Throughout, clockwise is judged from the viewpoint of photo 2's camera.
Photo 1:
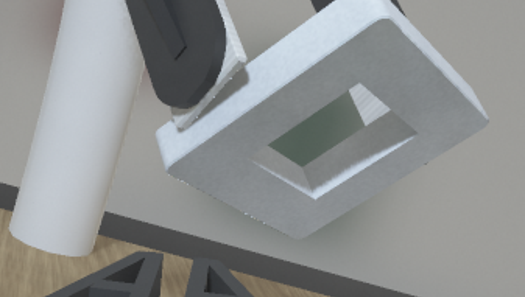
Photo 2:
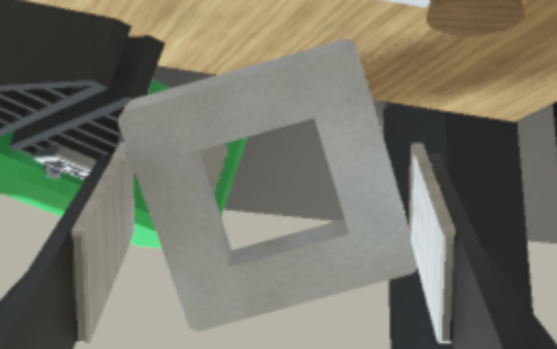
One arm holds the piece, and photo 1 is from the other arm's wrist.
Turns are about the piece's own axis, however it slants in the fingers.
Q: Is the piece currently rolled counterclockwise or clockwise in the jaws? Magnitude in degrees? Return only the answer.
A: 17° counterclockwise
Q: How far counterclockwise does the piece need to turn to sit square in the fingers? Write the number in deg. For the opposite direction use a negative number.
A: -17
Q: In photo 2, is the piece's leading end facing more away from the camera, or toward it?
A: Away
